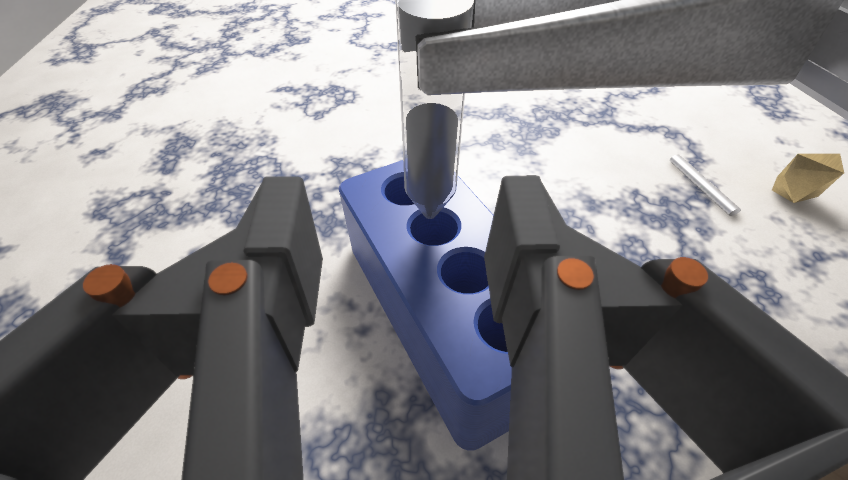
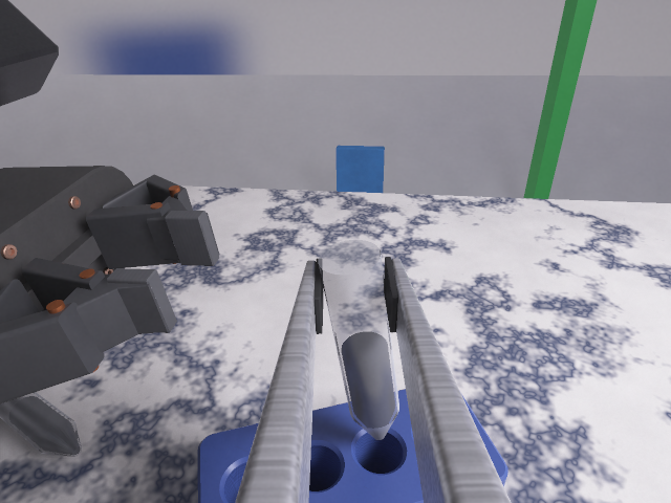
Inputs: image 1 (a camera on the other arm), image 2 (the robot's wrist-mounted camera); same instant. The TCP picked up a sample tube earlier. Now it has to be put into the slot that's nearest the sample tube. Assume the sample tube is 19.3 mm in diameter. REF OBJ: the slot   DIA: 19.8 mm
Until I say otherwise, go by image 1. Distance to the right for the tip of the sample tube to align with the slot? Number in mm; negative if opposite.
+1.5
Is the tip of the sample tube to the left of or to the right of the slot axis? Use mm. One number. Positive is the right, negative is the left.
-1.5
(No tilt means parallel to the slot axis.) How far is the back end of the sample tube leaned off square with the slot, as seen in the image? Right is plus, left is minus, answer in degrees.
2°
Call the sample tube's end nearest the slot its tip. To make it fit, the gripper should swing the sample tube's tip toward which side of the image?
Right
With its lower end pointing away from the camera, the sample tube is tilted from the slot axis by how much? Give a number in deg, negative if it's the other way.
+7
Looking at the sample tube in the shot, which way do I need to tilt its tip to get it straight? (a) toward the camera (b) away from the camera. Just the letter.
a
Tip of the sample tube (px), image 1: (429,214)
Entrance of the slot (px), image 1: (433,225)
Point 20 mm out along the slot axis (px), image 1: (433,188)
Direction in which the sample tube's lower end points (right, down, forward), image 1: [0.00, 0.58, 0.81]
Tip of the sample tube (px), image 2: (379,435)
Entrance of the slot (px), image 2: (378,448)
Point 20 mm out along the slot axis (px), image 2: (380,416)
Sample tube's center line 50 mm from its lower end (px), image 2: (363,344)
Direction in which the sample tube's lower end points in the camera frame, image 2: [0.15, 0.84, 0.52]
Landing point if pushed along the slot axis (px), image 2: (378,445)
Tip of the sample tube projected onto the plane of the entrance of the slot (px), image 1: (430,225)
